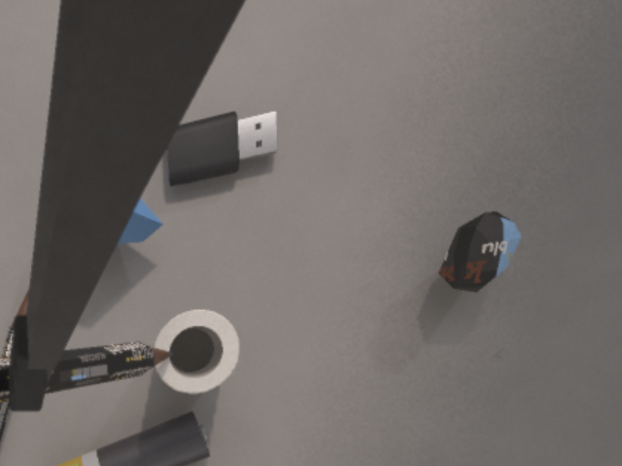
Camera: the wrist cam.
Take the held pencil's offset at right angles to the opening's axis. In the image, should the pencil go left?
No
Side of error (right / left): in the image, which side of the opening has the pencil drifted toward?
Left
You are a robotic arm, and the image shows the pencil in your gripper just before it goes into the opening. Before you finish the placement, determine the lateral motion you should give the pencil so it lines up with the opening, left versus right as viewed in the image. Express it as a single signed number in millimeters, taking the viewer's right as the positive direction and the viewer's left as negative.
+7.1 mm
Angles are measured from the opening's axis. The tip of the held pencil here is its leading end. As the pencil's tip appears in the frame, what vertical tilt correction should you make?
Tip tilted down
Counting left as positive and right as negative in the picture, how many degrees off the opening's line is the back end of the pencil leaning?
24.5°
